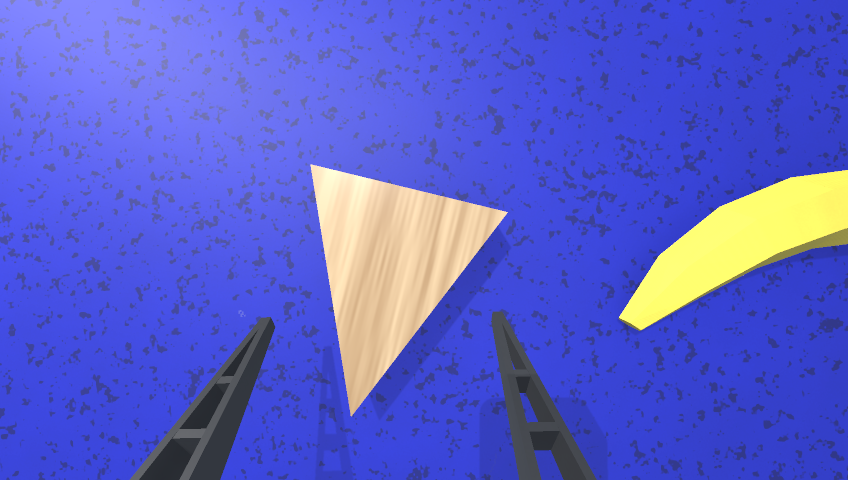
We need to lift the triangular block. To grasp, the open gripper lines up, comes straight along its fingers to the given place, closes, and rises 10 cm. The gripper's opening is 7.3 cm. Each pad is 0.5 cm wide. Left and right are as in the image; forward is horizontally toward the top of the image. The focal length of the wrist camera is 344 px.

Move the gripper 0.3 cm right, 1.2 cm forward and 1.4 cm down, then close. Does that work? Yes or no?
No
